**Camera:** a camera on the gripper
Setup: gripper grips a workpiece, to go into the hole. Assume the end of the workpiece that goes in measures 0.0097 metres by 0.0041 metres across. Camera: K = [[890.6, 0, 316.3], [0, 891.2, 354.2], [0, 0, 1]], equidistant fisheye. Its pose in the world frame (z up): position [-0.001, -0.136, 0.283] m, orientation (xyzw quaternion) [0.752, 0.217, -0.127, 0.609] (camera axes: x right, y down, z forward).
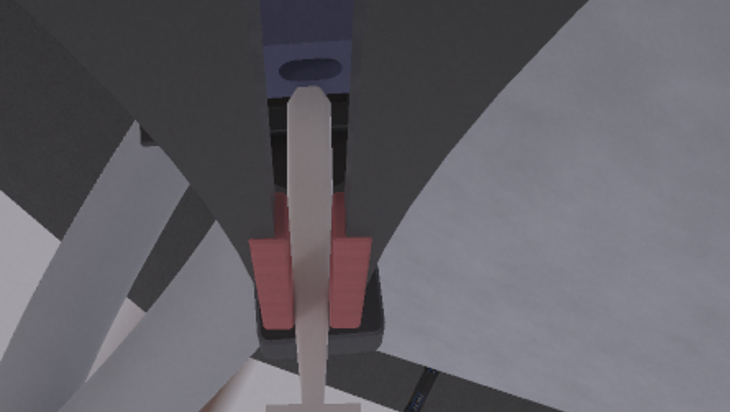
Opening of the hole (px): (310,69)
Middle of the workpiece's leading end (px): (308,89)
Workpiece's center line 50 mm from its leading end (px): (311,295)
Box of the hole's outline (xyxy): [278, 58, 341, 81]
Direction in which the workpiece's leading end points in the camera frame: [-0.01, -0.96, 0.29]
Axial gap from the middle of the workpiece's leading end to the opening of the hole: 2.4 mm
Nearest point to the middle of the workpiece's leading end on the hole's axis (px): (311,78)
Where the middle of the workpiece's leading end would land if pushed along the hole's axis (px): (308,81)
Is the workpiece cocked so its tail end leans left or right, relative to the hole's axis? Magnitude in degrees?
Left, 3.2°
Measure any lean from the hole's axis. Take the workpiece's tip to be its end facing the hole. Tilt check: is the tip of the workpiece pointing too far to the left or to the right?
right
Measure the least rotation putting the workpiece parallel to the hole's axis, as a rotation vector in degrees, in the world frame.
[0, 3, 0]
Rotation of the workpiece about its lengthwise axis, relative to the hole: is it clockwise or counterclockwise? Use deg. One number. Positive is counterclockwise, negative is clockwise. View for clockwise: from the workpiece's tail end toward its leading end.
-1.0
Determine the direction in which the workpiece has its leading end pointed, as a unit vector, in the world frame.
[-0.45, -0.13, -0.88]
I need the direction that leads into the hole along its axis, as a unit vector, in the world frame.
[-0.50, -0.13, -0.86]
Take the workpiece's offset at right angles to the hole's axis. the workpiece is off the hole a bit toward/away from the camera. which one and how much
away, 4.4 mm
